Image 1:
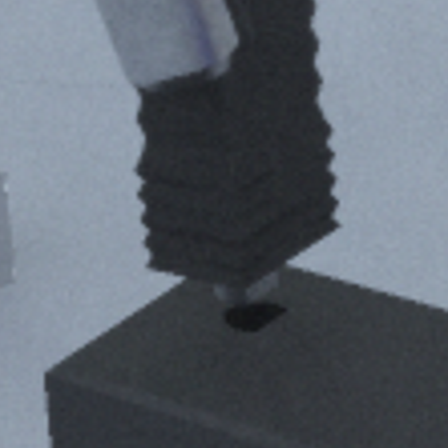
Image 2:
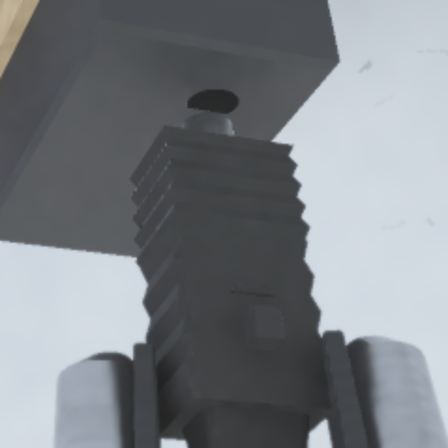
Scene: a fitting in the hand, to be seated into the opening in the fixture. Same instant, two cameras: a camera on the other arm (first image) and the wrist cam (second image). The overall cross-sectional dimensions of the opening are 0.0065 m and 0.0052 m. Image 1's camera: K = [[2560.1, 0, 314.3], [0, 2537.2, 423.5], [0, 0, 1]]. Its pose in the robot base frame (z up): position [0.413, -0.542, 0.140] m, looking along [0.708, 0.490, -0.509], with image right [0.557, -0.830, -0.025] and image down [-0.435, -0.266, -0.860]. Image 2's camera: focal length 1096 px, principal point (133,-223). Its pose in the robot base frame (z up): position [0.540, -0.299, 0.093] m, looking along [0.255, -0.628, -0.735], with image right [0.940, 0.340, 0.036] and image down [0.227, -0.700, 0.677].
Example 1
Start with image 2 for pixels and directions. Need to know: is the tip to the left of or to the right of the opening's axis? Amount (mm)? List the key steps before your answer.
Tip at (206,126), opening at (213,103)
Gap along the axis ≈ 3.3 mm
Pushed straight in, it lands at (203,102)
Its miss has a component of 9.1 px left
Scale that way ≈ 8.03 px/mm
Offset = 9.1 / 8.03 = 1.1 mm
Answer: Left, 1.1 mm
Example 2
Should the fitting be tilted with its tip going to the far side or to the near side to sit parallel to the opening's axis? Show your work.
Tip at (206,126)
30 mm back along its center line: (240,385)
If it were straight, that would be at (231,392)
The difference has a component of 5.6 px to the near side
At about 3.45 px/mm, that's 5.6 / 3.45 = 1.6 mm
Its rear end leans asin(1.6 / 30) = 3° that way, so its tip points to the far side
Answer: Near side
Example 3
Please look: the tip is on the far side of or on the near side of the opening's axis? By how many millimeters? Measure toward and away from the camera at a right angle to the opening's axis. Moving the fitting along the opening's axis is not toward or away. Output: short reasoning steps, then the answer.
Image 2: tip at (206,126), opening at (213,103)
Image 1: tip at (248,292), opening at (255,316)
Let g be the gap along the axis, d the offset away from image 2's camera, and s the offset to the right in image 2
s ≈ -1.1 mm
In image 2 it looks 2.6 mm out along the axis: 0.86 g + 0.51 d = 2.6
In image 1 it looks -0.6 mm across the axis (right is positive): 0.98 d + 0.18 s = -0.6
Solving: g = 3.3 mm, d = -0.4 mm
Answer: Near side, 0.4 mm
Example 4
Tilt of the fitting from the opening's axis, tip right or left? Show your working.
Tip at (206,126)
30 mm back along its center line: (240,385)
If it were straight, that would be at (231,392)
The difference has a component of 10.3 px right
At about 9.85 px/mm, that's 10.3 / 9.85 = 1.0 mm
Its rear end leans asin(1.0 / 30) = 2° that way, so its tip points left
Answer: Left
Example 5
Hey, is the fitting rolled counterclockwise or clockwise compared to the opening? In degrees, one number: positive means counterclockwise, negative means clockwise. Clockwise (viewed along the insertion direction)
0
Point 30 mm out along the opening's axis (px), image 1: (244,34)
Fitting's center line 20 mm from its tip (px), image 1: (230,102)
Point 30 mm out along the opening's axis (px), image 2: (238,359)
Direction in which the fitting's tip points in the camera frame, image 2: [-0.07, -0.63, 0.77]
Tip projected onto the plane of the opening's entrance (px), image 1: (249,321)
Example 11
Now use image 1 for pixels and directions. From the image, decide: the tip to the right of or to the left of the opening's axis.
Left
